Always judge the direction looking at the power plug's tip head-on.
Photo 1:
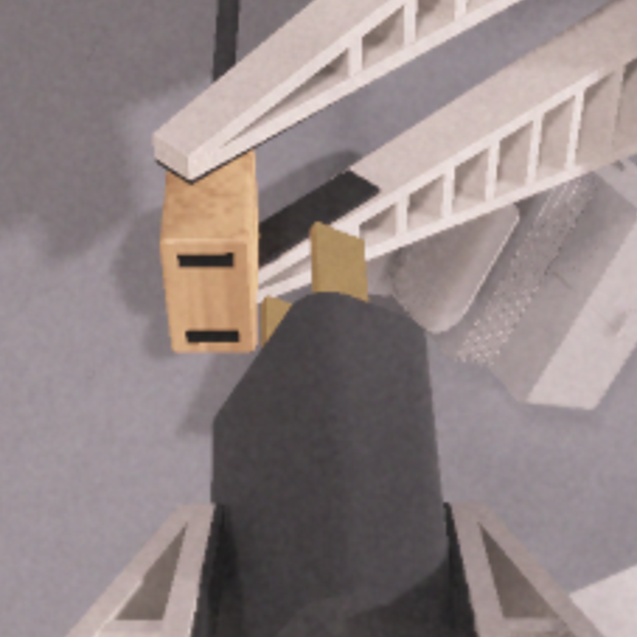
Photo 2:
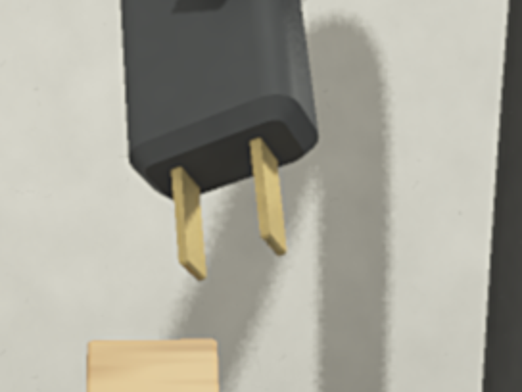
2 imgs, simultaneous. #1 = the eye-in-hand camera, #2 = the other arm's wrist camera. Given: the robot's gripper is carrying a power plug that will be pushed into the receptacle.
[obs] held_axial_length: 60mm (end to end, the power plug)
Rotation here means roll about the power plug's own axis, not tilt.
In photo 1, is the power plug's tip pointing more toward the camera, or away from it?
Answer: away
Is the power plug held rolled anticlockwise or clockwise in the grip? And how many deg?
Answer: anticlockwise, 28°
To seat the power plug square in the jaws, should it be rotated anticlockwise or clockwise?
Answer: clockwise
